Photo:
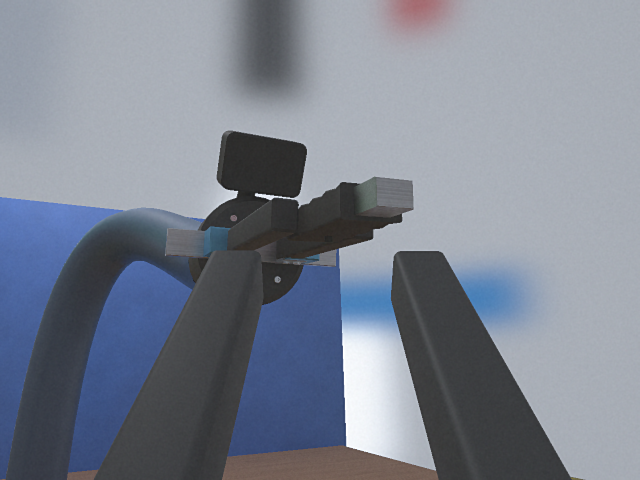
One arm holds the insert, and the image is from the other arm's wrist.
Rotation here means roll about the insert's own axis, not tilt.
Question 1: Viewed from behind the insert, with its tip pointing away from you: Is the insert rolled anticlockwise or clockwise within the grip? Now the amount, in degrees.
2.4° clockwise
